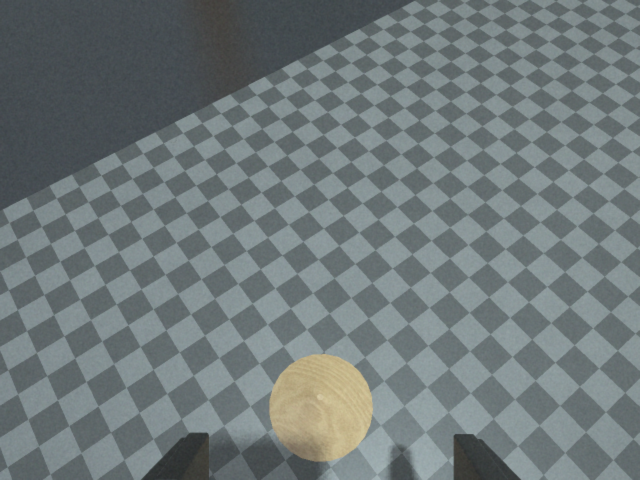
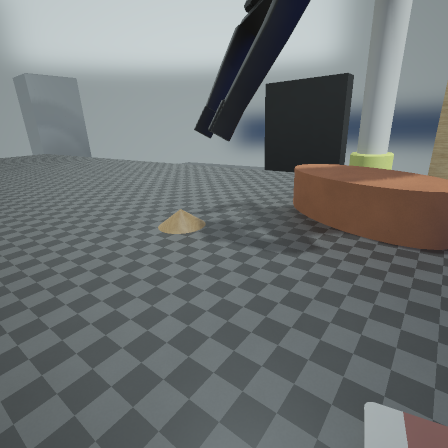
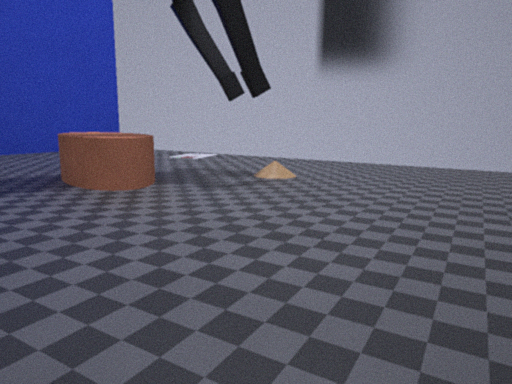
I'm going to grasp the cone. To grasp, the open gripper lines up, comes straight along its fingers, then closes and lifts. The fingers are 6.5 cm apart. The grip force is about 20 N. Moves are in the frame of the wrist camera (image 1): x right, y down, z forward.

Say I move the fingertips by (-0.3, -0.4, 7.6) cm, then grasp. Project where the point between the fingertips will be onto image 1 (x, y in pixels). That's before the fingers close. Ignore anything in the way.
(319, 374)

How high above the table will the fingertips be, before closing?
2.2 cm

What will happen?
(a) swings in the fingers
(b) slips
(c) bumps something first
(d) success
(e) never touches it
e

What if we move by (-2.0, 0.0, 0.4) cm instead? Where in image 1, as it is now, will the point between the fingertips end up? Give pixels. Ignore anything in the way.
(258, 463)

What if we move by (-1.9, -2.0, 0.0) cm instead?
(259, 393)

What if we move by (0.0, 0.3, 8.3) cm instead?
(326, 386)
